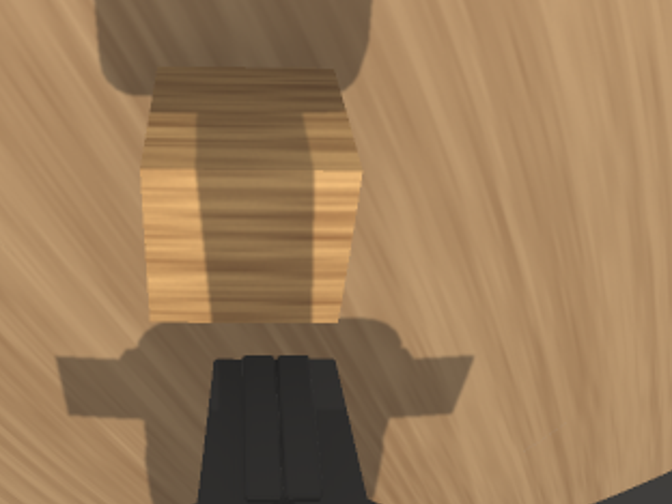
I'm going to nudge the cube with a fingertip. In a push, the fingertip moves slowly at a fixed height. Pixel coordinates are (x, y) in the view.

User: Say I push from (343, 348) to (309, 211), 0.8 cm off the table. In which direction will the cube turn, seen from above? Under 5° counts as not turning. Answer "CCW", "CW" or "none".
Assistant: CCW
